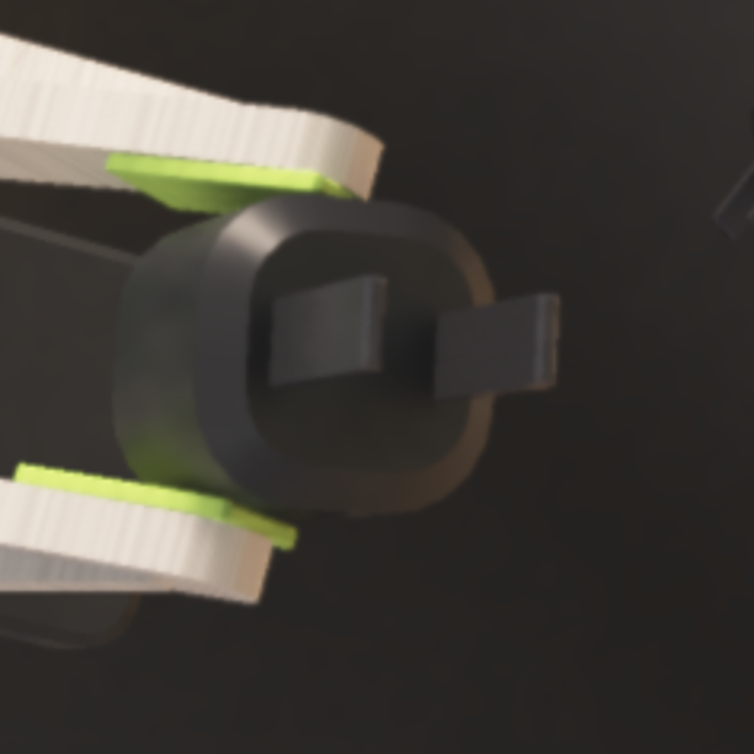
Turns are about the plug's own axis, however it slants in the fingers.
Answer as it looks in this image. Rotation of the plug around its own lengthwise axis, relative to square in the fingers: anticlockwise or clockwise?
anticlockwise

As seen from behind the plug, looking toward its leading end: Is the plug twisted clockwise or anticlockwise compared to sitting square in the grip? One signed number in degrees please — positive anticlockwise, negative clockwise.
-13

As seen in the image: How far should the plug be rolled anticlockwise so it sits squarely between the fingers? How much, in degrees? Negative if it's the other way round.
-13

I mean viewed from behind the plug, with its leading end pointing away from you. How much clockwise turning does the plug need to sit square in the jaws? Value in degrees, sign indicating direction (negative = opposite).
-13
